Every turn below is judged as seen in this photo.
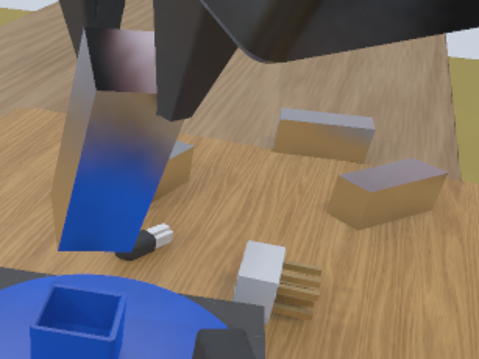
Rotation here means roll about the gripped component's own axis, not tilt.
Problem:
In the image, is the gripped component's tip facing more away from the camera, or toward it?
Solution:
Away
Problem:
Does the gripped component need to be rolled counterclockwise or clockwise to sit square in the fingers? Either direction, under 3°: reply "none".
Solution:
Counterclockwise
